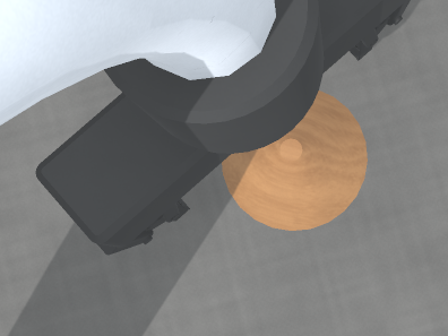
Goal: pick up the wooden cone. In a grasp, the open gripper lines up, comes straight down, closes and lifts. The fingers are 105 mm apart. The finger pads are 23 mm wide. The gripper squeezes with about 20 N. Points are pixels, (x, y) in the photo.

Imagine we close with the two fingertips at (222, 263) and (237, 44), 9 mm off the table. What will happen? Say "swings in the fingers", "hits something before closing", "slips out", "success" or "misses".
slips out
